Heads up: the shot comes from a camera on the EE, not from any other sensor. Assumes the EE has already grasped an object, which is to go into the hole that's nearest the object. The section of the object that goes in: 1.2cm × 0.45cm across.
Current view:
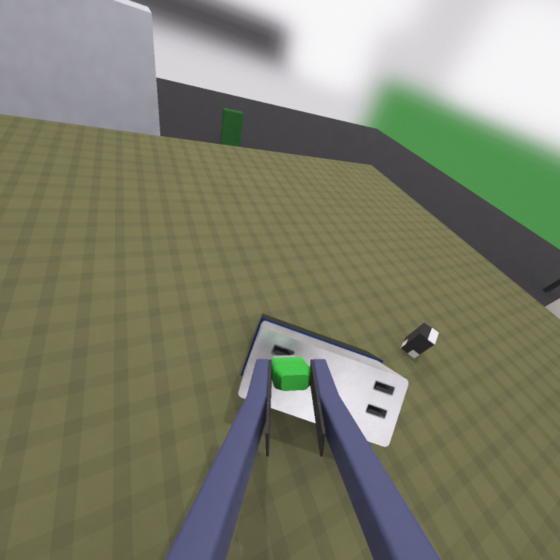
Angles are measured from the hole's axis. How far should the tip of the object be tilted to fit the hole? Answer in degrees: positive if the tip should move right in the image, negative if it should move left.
+4°
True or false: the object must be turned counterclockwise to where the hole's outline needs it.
False
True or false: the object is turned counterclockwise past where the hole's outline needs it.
True
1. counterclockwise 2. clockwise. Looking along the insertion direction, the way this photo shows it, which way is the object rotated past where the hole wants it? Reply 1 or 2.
1
